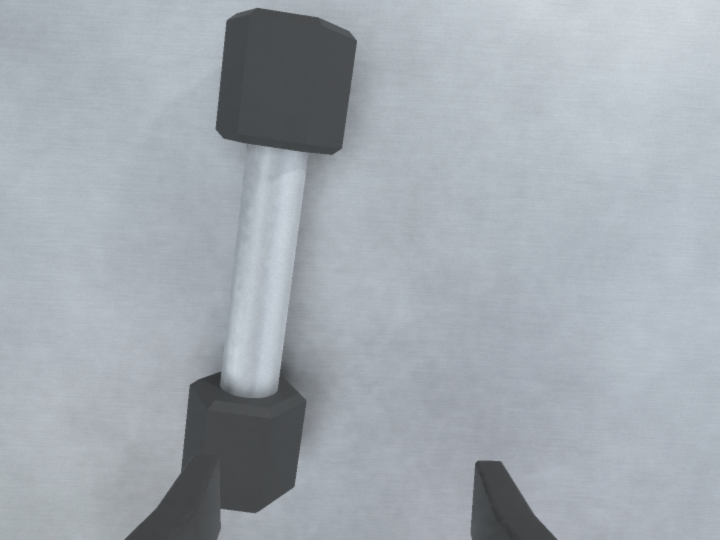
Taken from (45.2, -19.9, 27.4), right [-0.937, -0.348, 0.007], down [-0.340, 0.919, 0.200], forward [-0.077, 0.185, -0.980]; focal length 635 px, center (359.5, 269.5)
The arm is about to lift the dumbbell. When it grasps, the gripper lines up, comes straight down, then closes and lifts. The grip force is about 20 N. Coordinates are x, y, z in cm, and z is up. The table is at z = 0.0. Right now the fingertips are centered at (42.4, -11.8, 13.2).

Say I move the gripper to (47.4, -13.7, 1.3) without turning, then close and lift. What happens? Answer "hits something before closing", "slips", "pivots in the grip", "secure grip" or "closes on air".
secure grip

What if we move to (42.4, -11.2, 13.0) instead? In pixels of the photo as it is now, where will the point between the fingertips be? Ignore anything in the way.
(337, 513)

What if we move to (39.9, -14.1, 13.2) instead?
(477, 450)

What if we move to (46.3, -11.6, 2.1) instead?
(260, 323)

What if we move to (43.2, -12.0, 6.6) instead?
(332, 379)

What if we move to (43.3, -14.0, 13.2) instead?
(343, 407)
